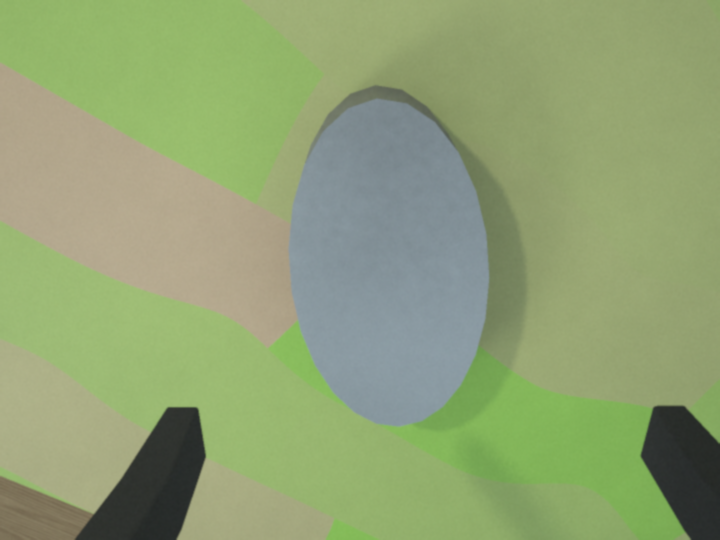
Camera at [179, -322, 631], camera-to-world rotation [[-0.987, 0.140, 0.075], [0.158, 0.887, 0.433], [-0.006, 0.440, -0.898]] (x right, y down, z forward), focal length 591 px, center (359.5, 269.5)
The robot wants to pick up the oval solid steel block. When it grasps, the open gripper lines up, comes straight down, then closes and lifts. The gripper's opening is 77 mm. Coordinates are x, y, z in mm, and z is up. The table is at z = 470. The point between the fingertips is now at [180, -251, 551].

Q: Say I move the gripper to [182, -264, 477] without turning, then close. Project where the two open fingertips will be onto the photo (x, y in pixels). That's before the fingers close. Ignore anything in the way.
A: [249, 213] and [528, 211]

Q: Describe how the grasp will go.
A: It's held firmly, and lifts cleanly.

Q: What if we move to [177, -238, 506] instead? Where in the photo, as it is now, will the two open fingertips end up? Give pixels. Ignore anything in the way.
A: [272, 347] and [579, 346]

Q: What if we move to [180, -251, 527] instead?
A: [230, 354] and [596, 353]
